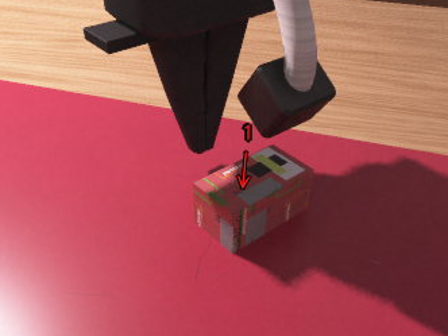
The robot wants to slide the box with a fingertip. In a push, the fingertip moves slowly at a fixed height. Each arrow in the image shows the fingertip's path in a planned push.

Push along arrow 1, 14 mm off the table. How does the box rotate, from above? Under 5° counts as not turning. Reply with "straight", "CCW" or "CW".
straight
